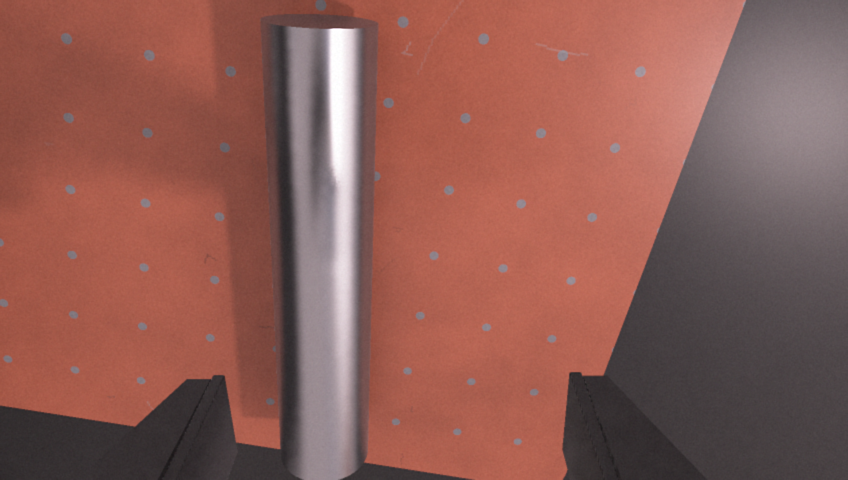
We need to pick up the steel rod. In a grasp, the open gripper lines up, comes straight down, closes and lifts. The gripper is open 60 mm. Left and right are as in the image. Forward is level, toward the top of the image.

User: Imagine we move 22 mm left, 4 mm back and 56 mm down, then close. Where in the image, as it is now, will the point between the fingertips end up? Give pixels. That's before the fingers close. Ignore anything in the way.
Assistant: (324, 282)

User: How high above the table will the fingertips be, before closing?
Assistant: 26 mm

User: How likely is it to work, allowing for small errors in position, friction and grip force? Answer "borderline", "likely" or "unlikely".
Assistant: unlikely

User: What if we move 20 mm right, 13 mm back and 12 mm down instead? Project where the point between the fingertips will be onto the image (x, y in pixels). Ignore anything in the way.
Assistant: (499, 424)
